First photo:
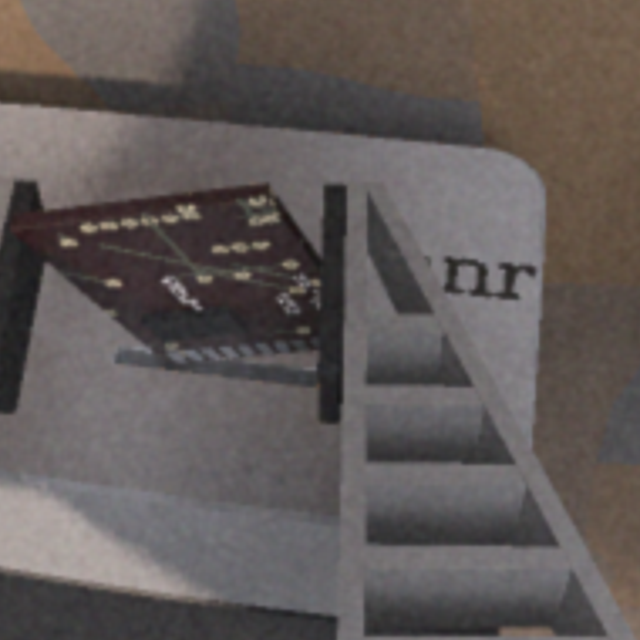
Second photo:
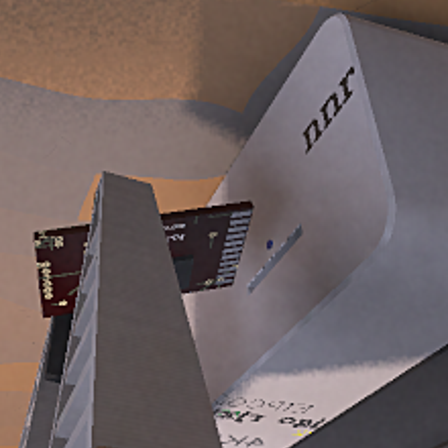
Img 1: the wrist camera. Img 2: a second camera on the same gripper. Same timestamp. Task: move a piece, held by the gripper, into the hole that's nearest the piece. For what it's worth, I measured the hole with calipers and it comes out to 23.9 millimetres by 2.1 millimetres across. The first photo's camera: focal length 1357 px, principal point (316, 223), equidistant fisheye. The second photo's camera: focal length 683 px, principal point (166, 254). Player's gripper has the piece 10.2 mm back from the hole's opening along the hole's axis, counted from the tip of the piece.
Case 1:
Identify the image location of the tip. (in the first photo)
(268, 348)
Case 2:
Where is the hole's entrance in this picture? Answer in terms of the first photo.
(215, 366)
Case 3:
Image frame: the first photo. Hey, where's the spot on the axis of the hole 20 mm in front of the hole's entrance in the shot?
(199, 271)
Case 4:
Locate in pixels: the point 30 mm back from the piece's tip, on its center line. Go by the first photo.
(167, 242)
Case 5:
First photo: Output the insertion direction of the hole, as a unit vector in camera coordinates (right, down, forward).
[0.02, 0.58, 0.81]
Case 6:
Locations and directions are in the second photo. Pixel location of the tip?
(241, 245)
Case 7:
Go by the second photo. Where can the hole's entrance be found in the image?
(272, 261)
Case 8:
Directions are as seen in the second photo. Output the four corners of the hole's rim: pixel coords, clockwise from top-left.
(300, 224), (301, 233), (248, 294), (247, 286)
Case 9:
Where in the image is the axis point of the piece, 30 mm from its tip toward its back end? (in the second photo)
(82, 271)
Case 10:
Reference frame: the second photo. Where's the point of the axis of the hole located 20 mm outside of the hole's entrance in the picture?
(179, 246)
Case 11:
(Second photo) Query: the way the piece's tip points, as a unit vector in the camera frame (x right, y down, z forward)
[0.96, -0.15, 0.22]
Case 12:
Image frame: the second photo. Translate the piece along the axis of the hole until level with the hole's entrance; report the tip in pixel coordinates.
(290, 254)
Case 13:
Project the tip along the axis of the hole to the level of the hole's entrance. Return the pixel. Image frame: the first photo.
(272, 393)
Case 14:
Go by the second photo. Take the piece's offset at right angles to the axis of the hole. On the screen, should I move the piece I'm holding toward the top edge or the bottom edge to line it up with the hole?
bottom
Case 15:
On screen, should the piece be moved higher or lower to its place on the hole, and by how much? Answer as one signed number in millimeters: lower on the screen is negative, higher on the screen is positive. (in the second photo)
-2.0 mm
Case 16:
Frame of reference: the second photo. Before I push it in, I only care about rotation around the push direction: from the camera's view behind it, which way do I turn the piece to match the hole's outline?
Clockwise
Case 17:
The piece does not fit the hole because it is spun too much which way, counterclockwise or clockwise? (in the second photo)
counterclockwise
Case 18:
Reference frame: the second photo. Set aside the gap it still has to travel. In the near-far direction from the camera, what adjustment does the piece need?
Move it farther from the camera.
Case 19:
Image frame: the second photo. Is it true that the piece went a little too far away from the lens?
No
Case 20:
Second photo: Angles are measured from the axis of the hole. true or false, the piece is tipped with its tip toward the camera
true
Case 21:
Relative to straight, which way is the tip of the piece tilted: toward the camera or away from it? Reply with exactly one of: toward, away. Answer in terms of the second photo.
toward
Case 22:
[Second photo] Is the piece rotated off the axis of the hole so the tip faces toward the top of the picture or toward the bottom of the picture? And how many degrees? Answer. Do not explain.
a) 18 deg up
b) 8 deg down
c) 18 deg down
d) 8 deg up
a
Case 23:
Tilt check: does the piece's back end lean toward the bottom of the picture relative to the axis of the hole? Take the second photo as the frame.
Yes
